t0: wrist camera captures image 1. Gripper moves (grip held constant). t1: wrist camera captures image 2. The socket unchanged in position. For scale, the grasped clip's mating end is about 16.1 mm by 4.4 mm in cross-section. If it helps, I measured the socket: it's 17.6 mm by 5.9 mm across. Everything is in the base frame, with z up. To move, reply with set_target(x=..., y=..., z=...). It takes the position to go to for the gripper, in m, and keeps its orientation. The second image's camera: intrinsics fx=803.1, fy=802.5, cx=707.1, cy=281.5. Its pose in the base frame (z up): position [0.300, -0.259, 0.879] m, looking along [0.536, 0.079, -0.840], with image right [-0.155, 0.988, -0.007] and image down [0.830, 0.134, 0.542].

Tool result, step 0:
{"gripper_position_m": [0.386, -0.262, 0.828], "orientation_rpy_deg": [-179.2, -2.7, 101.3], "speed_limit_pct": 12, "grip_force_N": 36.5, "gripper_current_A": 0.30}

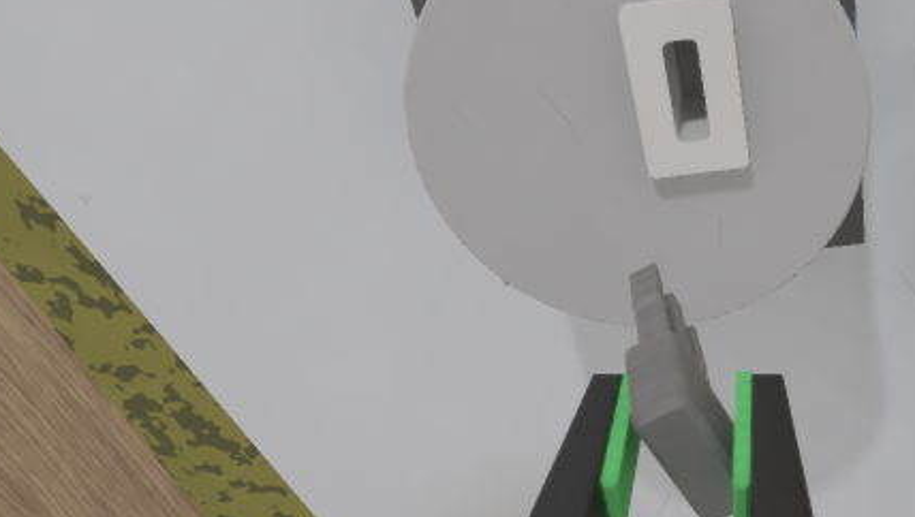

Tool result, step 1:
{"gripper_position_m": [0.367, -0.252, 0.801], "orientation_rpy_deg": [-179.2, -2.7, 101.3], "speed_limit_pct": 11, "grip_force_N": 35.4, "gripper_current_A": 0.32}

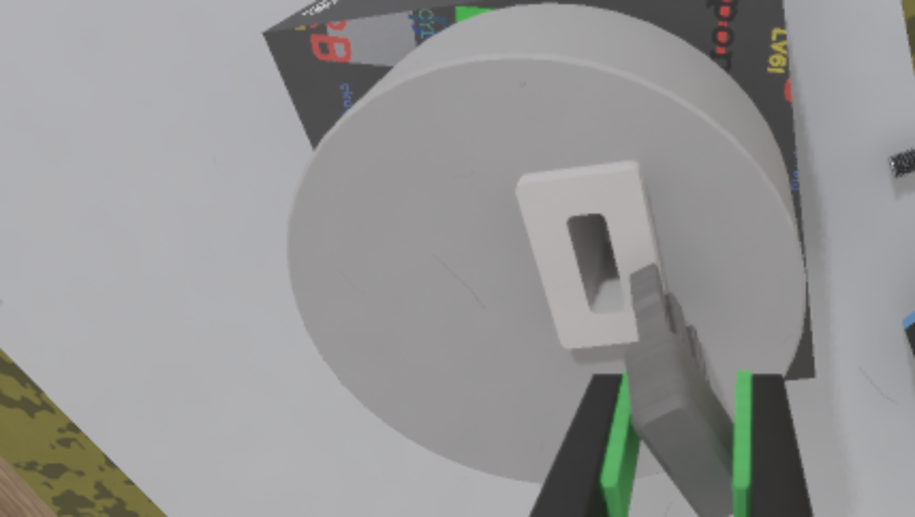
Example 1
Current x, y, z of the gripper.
[0.367, -0.252, 0.801]
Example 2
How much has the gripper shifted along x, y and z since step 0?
[-0.019, 0.010, -0.027]
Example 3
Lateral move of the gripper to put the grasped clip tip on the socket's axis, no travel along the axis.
set_target(x=0.362, y=-0.263, z=0.801)
